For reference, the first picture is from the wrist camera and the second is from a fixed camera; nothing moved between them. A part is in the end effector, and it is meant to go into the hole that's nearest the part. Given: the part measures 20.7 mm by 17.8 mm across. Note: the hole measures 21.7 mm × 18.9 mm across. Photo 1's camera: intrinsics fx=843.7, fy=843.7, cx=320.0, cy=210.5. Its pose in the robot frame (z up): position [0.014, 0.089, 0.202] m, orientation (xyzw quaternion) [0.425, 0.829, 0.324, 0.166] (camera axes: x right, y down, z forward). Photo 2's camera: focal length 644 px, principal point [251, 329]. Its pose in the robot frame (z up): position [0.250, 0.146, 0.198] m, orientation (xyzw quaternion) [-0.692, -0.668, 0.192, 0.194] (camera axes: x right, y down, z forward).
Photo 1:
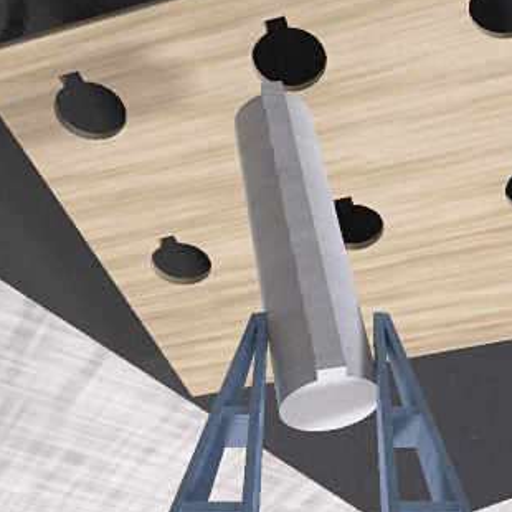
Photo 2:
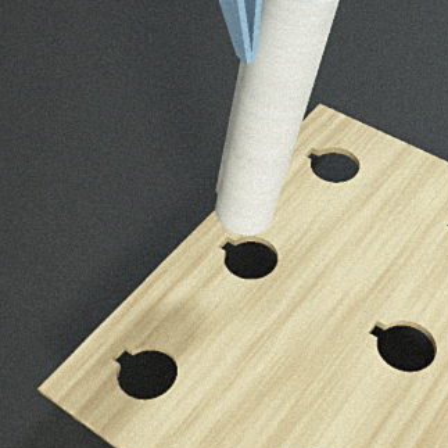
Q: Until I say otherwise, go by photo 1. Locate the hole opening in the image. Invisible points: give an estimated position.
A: [289, 60]
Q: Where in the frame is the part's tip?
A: [273, 122]
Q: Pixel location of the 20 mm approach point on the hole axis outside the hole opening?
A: [286, 107]
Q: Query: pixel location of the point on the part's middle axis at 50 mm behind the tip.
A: [308, 297]
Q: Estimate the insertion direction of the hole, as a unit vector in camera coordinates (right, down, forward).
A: [0.00, -0.68, 0.73]
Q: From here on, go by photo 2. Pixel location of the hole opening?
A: [250, 257]
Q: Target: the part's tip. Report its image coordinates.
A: [243, 213]
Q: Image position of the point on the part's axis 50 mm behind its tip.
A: [279, 72]
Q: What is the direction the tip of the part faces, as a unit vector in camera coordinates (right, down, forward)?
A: [-0.18, 0.55, 0.82]
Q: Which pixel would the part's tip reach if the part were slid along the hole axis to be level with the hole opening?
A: [244, 262]
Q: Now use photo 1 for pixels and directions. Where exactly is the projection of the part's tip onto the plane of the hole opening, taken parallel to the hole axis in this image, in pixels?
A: [277, 62]
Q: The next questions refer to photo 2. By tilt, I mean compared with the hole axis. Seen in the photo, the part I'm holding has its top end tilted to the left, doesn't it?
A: No
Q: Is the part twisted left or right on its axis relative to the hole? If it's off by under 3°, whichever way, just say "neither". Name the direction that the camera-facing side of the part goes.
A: left
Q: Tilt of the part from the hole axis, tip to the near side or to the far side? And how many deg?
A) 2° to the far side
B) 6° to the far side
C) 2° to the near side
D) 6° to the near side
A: C
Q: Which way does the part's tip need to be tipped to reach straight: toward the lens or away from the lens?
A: Away from the lens, by 2°.
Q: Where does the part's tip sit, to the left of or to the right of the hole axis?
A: left
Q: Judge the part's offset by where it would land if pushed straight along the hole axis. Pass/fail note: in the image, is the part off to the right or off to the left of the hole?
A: Off to the left
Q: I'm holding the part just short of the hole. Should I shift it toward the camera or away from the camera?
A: I should shift it away from the camera.
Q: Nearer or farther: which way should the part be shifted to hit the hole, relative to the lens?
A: Farther
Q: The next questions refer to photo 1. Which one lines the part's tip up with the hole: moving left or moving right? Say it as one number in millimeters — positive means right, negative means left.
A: 3
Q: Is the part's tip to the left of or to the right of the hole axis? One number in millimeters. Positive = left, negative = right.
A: 3
